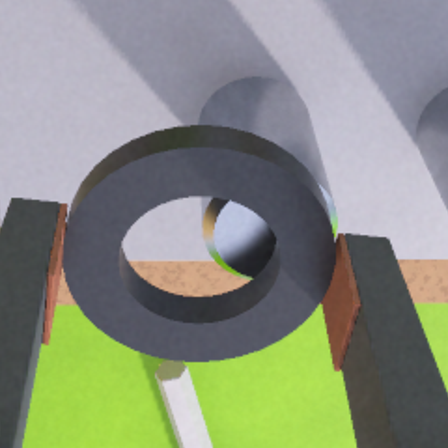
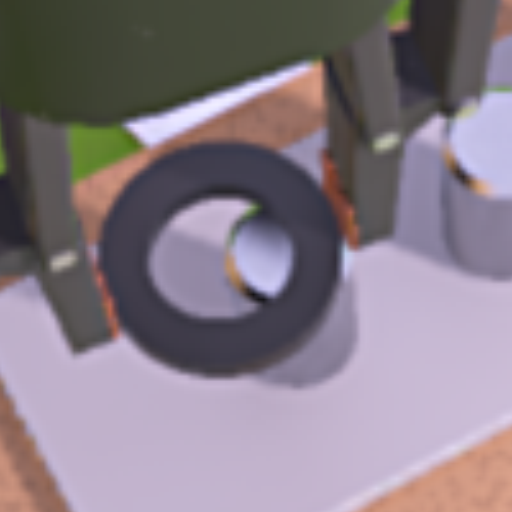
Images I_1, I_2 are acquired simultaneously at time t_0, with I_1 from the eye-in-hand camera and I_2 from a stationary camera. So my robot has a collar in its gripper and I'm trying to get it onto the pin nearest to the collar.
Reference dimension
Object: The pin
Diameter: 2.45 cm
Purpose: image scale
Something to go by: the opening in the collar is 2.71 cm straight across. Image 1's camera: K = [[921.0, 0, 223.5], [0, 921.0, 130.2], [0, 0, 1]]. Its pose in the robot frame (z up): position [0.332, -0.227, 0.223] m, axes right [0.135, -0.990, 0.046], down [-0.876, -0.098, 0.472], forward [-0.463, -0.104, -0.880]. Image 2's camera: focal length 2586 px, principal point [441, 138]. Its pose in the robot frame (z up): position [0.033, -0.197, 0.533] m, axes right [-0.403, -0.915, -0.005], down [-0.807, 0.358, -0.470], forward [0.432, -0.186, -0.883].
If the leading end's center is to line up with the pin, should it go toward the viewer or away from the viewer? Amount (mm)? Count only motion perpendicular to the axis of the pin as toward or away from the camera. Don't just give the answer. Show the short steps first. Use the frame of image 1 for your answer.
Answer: Image 1: leading end at [199, 237], pin at [271, 233]
Image 2: leading end at [222, 265], pin at [287, 247]
Let g be the gap along the axis, d the offset away from image 1's camera, and s the offset to the right in image 1
s ≈ -12.6 mm
In image 1 it looks -1.3 mm out along the axis: 0.57 g + 0.82 d + 0.05 s = -1.3
In image 2 it looks -1.6 mm out along the axis: 0.44 g - 0.79 d + 0.42 s = -1.6
Solving: g = 3.1 mm, d = -3.0 mm
So: away, 3.0 mm
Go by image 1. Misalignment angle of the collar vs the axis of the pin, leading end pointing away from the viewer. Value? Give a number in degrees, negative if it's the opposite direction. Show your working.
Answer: If it were straight, the collar would be seen about 35° from end-on
It's seen about 38° from end-on
Its tail end leans 38 - 35 = 3° away from the viewer, so its leading end points toward the viewer
So: -3
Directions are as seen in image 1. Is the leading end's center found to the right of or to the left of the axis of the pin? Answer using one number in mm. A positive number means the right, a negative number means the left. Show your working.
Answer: Leading end at [199, 237], pin at [271, 233]
Gap along the axis ≈ 3.2 mm
Pushed straight on, it lands at [198, 226]
Its miss has a component of 71.1 px to the left
Scale that way ≈ 5.64 px/mm
Offset = 71.1 / 5.64 = 12.6 mm
So: -12.6
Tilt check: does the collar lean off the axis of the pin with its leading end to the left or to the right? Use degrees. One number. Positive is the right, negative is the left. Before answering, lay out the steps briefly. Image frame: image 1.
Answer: Leading end at [199, 237]
10 mm back along its center line: [200, 274]
If it were straight, that would be at [200, 272]
The difference has a component of 0.8 px to the left
At about 6.09 px/mm, that's 0.8 / 6.09 = 0.1 mm
Its tail end leans asin(0.1 / 10) = 1° that way, so its leading end points to the right
So: 1
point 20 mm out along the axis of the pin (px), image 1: [282, 305]
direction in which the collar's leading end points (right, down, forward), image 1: [-0.04, -0.52, 0.86]
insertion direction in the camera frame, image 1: [-0.05, -0.47, 0.88]
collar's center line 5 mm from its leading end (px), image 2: [221, 254]
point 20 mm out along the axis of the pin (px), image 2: [281, 200]
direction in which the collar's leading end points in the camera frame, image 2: [-0.01, 0.43, 0.90]
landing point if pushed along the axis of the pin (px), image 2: [224, 272]
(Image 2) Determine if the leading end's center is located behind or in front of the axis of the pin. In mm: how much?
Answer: in front, 2.9 mm
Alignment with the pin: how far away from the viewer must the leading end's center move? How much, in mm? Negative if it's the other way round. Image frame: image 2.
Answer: 2.9
